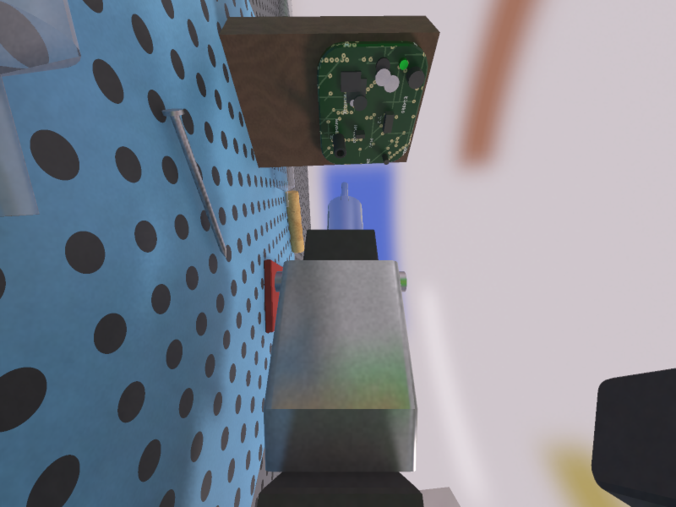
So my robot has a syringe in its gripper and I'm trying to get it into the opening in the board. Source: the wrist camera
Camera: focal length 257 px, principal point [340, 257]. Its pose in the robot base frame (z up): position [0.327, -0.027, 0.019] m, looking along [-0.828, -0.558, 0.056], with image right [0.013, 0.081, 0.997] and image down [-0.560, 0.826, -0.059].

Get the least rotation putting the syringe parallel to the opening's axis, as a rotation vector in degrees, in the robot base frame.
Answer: [5, 0, -2]

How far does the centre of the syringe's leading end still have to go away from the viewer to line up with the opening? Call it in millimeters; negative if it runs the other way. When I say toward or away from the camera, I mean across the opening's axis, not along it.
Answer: -1.0

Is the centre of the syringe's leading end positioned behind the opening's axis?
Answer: yes

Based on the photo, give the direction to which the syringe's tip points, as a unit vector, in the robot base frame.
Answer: [0.03, -1.00, 0.08]

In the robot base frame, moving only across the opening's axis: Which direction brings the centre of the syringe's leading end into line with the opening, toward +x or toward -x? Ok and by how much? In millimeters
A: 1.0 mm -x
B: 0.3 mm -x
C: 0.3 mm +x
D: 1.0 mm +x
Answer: D

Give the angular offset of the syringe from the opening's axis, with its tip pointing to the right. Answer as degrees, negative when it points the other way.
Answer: +5

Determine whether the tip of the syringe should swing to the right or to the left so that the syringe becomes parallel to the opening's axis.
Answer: left

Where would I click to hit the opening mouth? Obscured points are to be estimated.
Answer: [340, 153]

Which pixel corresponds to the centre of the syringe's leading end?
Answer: [344, 184]

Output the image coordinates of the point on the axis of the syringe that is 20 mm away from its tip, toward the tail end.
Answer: [344, 216]

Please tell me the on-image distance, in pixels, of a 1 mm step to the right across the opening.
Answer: 1.9

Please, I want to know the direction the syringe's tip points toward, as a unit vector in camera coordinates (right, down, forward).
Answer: [0.00, -0.85, 0.53]

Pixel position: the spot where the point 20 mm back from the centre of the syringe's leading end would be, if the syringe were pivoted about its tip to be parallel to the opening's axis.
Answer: [348, 215]

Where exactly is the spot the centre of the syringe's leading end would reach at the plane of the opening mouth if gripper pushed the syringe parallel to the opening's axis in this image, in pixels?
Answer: [340, 154]
